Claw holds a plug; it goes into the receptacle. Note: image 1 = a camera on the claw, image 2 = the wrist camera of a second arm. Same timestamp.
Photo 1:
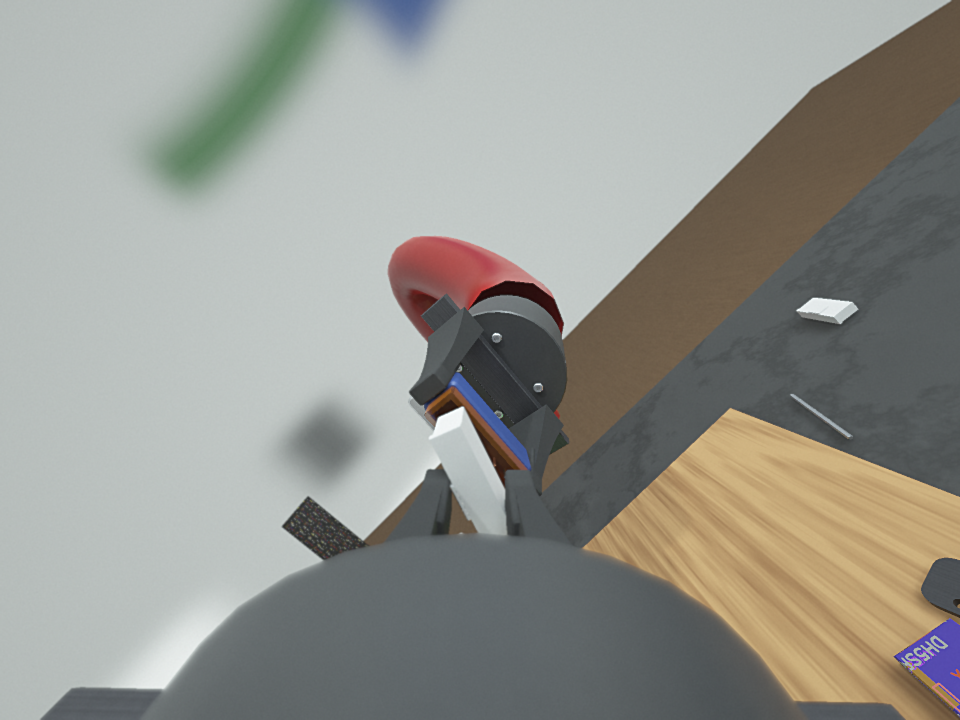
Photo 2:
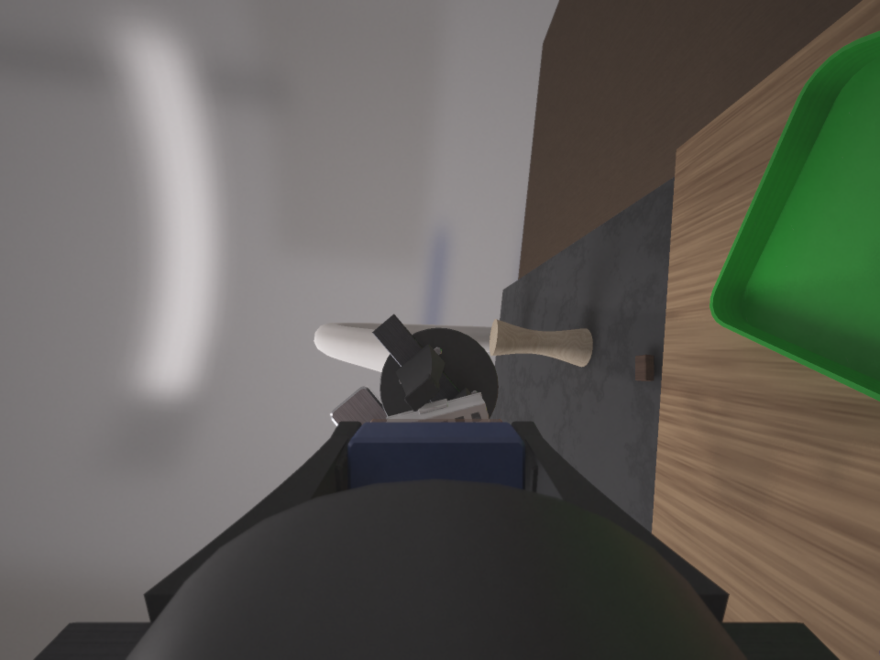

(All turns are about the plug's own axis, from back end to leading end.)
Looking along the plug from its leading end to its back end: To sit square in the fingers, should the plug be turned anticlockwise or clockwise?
anticlockwise
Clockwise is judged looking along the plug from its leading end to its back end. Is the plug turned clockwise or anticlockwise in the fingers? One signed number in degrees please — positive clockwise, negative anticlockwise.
25.7
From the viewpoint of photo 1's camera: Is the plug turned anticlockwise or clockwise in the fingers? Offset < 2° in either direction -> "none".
anticlockwise
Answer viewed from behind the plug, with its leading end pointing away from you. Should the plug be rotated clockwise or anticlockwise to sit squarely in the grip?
clockwise
